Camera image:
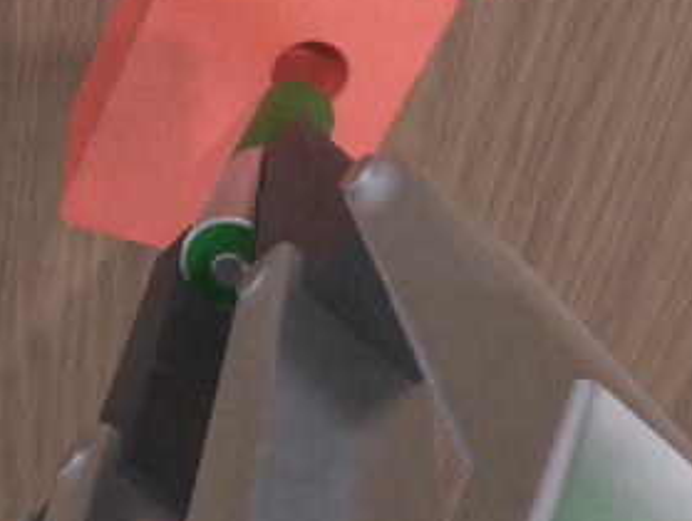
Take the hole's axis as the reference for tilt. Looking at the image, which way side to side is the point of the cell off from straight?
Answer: Right

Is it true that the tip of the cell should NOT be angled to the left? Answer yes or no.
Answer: no

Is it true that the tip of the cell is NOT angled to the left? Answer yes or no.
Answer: yes

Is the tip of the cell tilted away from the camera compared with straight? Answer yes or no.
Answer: yes

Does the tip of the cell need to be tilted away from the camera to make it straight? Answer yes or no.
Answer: no

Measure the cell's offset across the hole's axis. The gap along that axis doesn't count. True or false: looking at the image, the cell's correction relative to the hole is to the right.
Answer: True

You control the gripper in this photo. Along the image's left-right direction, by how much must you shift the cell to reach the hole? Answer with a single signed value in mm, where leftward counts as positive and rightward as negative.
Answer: -4 mm

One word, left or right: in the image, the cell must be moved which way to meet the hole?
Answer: right
